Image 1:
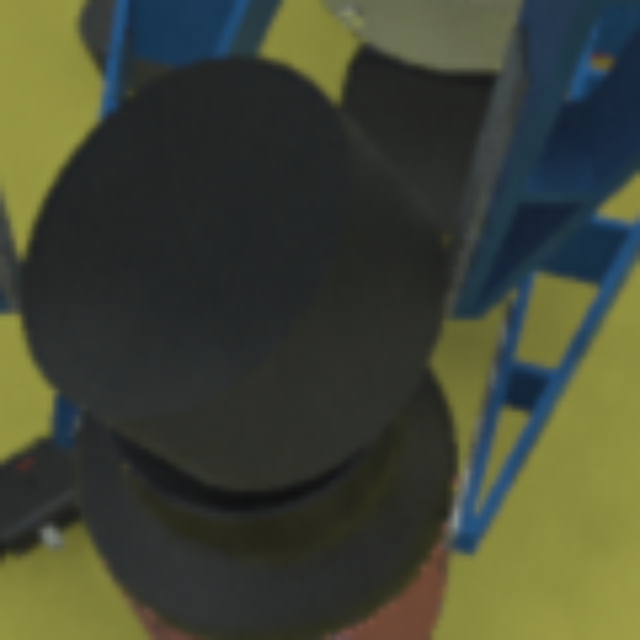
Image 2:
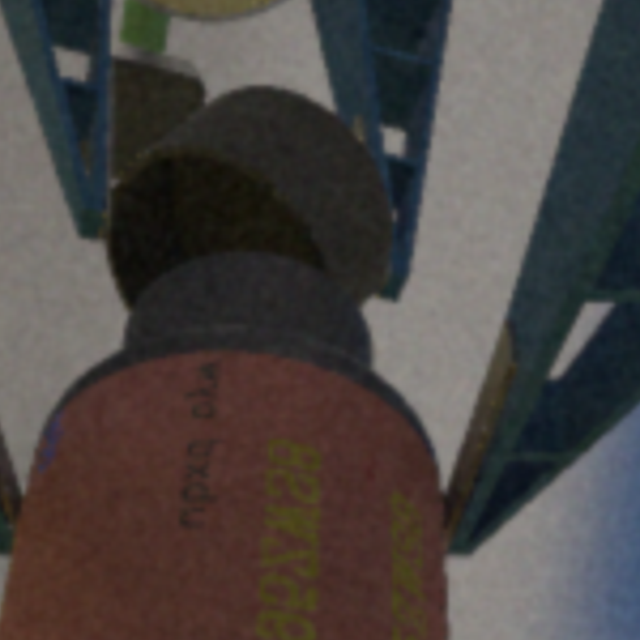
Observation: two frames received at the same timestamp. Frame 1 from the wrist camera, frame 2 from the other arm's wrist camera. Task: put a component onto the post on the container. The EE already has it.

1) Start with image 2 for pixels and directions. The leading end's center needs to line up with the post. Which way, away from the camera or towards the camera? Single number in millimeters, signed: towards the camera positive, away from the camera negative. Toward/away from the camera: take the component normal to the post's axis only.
-0.3
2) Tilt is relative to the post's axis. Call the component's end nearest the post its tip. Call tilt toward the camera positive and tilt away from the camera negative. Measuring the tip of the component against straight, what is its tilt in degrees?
+3.3°
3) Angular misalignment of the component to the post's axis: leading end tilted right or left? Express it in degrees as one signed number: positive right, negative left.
-26.2
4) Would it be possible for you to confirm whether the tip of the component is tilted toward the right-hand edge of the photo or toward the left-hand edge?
It is tilted toward the left-hand edge.
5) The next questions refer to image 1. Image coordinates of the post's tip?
(243, 375)
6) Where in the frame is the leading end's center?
(284, 321)
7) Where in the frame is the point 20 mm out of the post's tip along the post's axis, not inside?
(226, 304)
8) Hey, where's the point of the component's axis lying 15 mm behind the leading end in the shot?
(213, 263)
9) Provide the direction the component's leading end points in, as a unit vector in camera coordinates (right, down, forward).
[0.54, 0.32, 0.78]
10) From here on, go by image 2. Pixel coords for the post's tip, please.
(247, 356)
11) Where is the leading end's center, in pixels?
(213, 277)
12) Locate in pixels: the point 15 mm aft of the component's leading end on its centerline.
(259, 234)
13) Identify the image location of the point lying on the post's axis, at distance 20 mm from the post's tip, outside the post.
(254, 272)
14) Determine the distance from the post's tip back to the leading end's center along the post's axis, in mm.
17.1
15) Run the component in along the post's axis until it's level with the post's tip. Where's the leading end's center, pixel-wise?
(204, 350)
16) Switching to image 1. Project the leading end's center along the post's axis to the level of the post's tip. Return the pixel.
(294, 381)
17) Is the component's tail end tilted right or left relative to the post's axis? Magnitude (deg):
25.3° left
